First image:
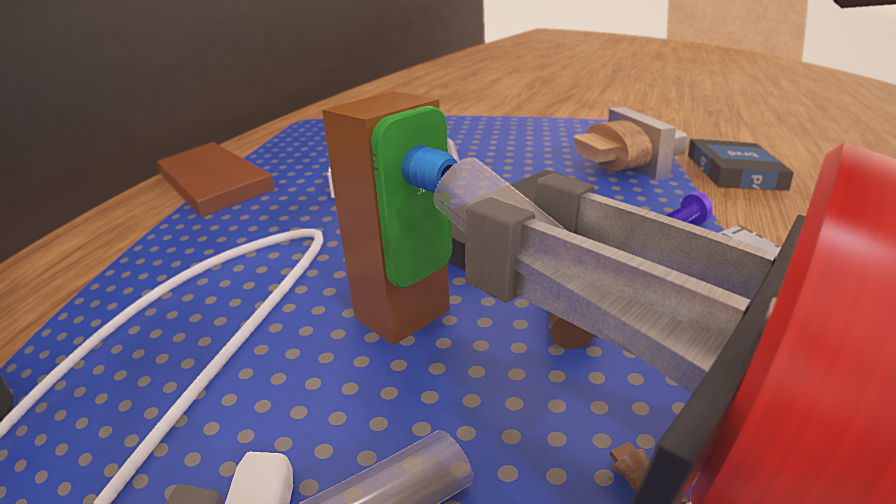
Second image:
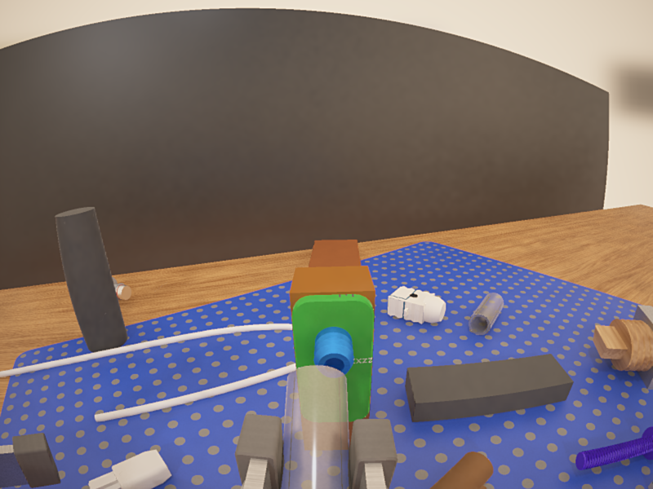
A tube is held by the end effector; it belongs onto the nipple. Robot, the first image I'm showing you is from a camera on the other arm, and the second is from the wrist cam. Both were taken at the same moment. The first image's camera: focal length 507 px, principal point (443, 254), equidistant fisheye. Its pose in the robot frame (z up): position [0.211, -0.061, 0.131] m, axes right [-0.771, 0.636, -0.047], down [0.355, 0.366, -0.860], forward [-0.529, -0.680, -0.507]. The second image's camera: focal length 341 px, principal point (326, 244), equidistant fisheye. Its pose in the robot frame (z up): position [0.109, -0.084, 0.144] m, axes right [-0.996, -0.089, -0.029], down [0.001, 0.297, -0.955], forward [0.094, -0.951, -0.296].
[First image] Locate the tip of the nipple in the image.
(448, 175)

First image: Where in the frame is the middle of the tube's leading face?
(456, 183)

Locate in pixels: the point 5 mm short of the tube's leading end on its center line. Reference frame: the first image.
(468, 193)

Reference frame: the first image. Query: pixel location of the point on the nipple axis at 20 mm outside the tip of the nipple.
(497, 191)

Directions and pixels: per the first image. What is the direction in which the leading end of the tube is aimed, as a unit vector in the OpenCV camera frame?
[-0.67, -0.62, 0.41]

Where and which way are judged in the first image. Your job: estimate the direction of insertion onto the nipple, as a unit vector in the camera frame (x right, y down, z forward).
[-0.70, -0.33, 0.63]

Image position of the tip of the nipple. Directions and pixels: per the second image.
(334, 365)

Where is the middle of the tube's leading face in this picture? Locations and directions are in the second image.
(316, 379)

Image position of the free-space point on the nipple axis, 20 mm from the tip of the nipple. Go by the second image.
(335, 406)

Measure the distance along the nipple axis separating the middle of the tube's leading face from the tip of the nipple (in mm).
9 mm

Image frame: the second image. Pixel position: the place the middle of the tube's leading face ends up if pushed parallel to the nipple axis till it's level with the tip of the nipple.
(317, 363)

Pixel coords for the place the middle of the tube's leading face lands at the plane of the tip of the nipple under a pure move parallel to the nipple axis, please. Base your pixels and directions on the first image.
(435, 176)

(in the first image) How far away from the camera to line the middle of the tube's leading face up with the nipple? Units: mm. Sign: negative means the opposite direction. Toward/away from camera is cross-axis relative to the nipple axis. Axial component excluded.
6

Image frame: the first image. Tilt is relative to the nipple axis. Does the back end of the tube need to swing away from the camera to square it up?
No

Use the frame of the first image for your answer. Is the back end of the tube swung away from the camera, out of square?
Yes

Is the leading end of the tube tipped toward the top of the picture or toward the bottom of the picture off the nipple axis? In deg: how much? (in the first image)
up, 18.0°

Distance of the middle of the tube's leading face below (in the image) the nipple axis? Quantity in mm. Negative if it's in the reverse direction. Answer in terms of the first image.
2

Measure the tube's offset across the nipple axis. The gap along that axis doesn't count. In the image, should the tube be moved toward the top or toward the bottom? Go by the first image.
Top

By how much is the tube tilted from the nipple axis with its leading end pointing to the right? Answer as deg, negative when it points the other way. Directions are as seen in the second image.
-0.6

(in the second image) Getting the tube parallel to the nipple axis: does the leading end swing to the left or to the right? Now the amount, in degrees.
right, 0.6°

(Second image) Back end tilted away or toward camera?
away
